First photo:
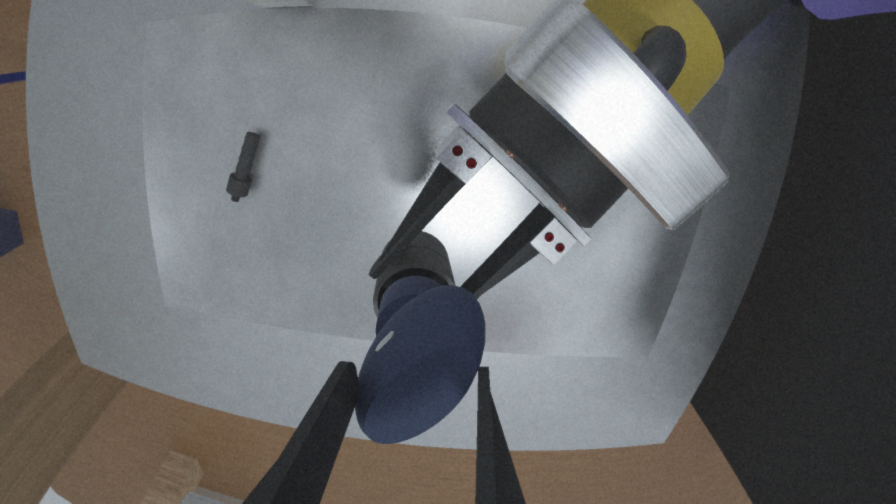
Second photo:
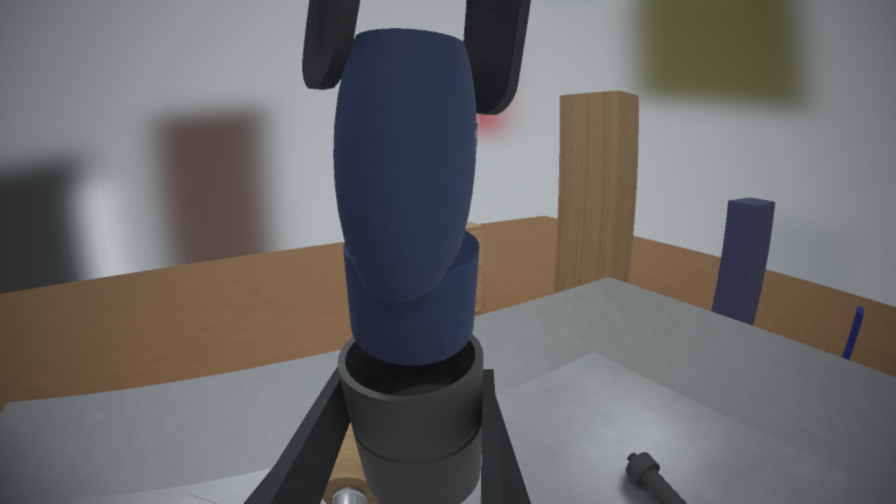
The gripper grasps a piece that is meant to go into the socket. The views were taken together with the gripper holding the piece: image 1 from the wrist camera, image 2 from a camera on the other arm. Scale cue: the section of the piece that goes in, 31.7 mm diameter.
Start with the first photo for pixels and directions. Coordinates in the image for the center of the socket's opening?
(415, 303)
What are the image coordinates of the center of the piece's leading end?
(415, 308)
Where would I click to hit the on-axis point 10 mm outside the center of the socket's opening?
(416, 313)
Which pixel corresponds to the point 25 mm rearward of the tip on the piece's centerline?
(416, 333)
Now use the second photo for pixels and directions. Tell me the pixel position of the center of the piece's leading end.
(412, 327)
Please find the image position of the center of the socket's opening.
(409, 353)
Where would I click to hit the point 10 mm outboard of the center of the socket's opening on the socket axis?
(406, 322)
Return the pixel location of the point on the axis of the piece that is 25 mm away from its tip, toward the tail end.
(411, 239)
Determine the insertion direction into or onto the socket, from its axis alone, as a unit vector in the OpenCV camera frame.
[0.03, 0.94, 0.33]
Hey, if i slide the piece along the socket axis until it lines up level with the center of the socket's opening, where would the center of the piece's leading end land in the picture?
(414, 357)
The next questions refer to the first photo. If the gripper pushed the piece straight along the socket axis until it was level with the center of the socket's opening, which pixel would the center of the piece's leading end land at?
(415, 298)
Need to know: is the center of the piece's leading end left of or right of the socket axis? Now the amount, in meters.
0.000 m
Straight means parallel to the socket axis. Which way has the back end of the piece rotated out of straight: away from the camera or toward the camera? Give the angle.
Toward the camera, 6°
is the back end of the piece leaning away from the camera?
no
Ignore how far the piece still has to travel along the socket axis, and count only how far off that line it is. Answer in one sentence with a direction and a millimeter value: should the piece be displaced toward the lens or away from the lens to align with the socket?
It should be displaced 2 mm away from the lens.
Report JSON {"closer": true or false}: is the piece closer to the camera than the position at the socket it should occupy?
{"closer": true}
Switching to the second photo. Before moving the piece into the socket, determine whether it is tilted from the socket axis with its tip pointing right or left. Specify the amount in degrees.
3° left
